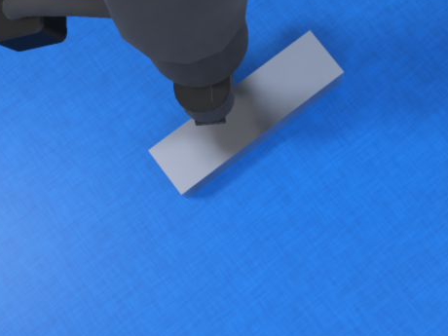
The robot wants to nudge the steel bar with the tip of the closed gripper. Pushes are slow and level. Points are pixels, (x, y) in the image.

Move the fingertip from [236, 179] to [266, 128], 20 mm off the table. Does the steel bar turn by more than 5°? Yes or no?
No
